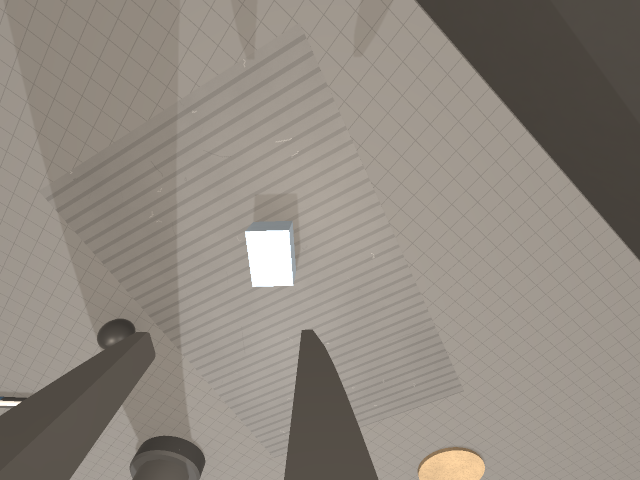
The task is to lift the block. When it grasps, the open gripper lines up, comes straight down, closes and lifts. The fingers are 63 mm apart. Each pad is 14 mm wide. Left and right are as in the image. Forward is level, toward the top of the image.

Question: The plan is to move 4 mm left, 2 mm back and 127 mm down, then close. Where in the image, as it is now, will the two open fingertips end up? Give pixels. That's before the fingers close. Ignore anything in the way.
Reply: (235, 242) and (307, 241)

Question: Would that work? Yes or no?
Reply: Yes

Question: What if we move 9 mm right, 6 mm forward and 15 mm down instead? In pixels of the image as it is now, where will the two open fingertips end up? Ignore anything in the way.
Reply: (189, 310) and (323, 307)

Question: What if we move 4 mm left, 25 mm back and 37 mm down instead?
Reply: (193, 332) and (301, 331)
